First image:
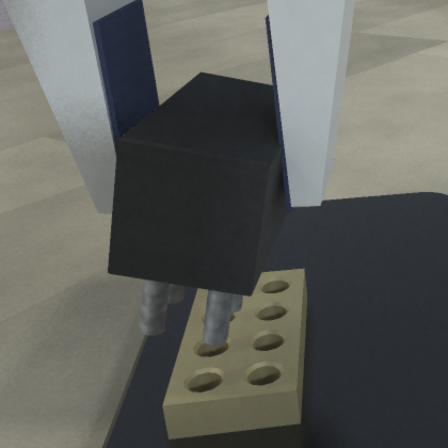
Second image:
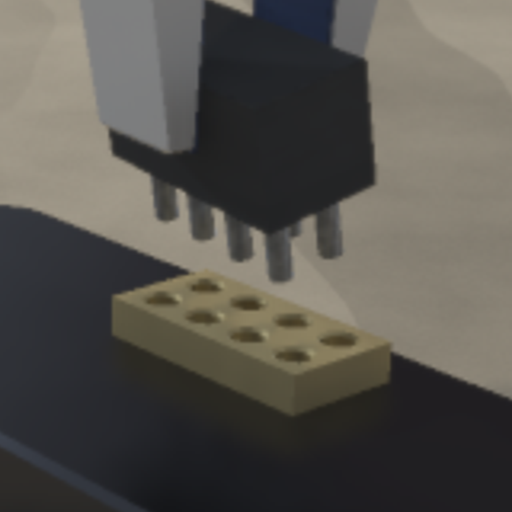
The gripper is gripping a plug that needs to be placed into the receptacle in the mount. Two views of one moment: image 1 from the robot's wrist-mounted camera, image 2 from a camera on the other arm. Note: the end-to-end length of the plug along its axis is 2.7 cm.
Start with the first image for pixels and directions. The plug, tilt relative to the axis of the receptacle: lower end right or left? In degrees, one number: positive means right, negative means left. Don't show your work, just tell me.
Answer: -13

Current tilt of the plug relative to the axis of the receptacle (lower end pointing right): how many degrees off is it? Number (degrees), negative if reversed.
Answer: -13

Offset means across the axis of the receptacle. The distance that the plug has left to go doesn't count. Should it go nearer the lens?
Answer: No

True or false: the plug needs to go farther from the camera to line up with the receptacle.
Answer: True

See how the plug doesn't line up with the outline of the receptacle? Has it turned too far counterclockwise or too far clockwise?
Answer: clockwise

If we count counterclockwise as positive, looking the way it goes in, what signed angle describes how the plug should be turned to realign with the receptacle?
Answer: 7°

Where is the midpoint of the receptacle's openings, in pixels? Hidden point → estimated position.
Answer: (243, 327)

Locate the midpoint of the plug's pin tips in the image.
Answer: (208, 288)

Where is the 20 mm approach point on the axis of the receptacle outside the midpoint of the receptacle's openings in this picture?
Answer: (226, 208)

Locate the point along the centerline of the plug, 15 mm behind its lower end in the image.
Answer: (220, 192)

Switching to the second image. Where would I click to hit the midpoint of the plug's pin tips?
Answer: (246, 233)

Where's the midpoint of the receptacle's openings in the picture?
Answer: (248, 318)

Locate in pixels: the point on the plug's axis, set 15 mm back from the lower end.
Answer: (234, 131)

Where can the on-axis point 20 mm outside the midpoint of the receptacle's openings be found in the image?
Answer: (256, 171)

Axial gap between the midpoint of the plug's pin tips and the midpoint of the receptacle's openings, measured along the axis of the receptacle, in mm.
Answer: 9.8 mm

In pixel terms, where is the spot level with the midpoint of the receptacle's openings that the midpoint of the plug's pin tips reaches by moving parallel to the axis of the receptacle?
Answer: (242, 303)

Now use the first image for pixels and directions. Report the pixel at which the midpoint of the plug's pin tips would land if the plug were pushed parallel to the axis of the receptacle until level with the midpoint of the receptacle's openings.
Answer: (217, 346)
